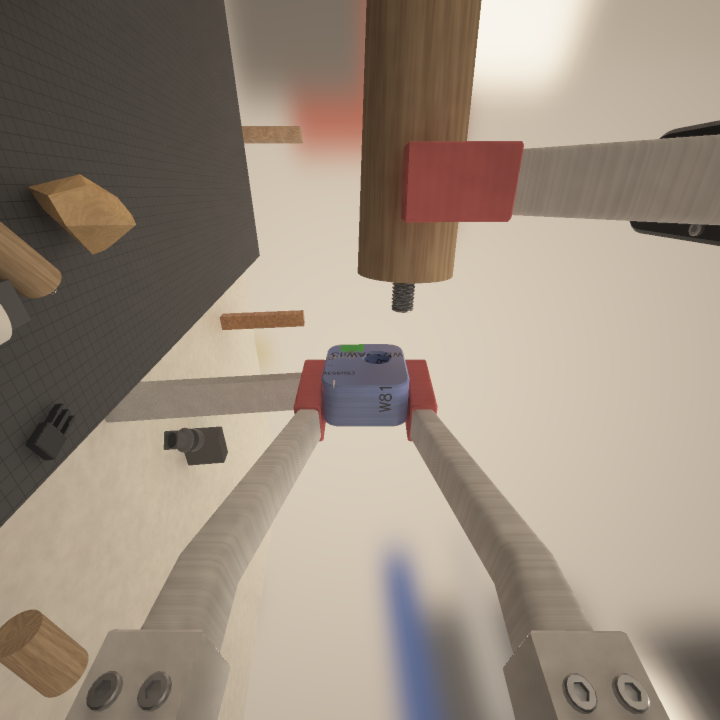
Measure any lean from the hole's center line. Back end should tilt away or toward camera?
toward

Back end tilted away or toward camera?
away

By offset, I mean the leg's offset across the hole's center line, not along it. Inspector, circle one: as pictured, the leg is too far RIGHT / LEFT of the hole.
Right

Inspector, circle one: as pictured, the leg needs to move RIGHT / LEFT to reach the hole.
Left

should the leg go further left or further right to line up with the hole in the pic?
further left
